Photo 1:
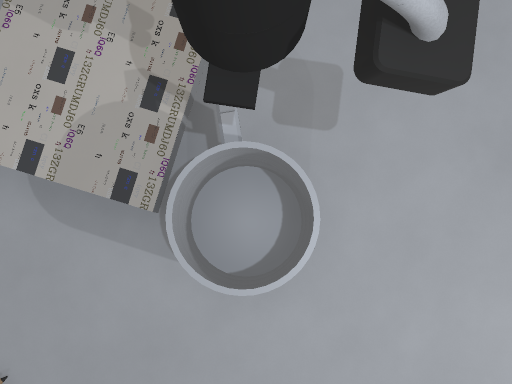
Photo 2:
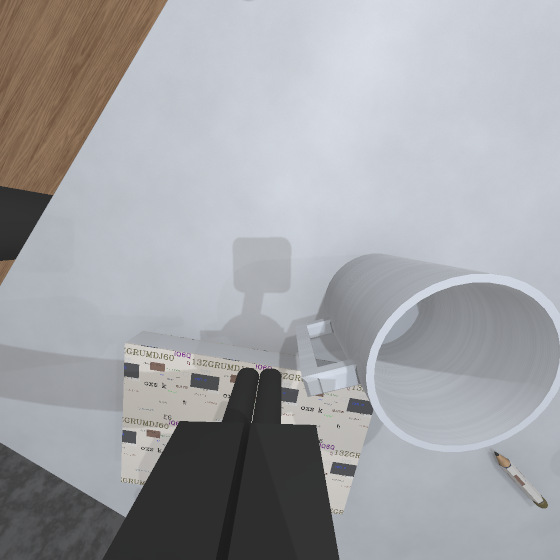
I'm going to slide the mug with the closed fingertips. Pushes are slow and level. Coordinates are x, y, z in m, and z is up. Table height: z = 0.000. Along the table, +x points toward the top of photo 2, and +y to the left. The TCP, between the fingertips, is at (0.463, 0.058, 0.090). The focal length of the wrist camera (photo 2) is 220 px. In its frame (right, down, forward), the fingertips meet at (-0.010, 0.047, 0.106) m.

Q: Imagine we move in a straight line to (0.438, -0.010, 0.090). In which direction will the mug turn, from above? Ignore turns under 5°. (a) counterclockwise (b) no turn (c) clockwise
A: a

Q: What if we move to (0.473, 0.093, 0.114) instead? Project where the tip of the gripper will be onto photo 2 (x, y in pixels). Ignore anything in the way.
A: (158, 393)

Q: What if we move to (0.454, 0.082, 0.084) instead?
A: (215, 383)
